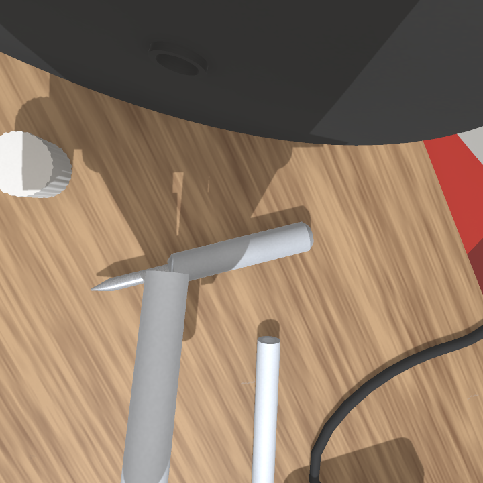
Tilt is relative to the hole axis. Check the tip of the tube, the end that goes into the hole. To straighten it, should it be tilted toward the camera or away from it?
Toward the camera
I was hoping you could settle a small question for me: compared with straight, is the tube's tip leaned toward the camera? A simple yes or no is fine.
No
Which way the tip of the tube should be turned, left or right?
It should be turned to the right.
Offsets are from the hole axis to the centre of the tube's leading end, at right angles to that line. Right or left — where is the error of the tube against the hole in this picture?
Right
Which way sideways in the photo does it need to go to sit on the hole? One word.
left
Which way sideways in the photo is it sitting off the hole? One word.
right
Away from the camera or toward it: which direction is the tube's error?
Toward the camera.
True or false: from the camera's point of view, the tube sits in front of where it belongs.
True
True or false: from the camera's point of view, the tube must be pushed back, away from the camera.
True
